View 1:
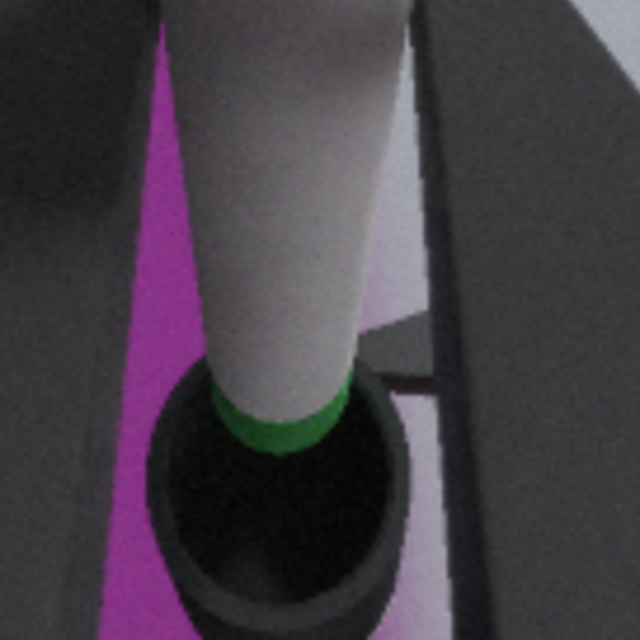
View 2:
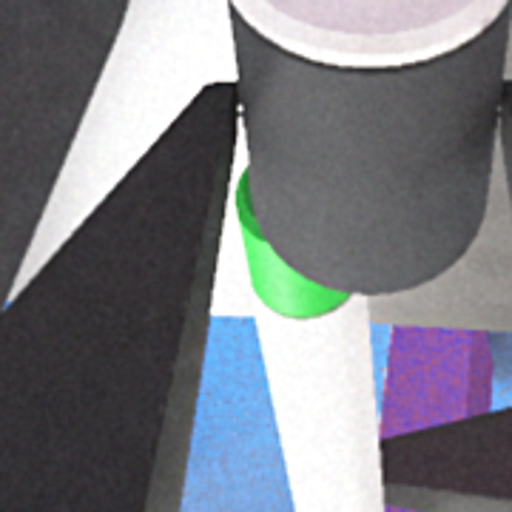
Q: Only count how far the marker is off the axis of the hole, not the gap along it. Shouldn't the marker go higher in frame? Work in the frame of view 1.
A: No

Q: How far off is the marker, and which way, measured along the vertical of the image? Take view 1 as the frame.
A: 7.1 mm toward the top

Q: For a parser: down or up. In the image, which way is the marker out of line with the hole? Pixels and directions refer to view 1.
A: up

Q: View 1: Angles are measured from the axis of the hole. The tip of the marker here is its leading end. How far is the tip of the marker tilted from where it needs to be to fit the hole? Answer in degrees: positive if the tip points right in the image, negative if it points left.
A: -2°

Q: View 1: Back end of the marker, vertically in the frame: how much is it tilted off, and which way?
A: 2°, down

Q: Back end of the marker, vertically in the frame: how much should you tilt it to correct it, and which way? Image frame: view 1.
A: 2°, up
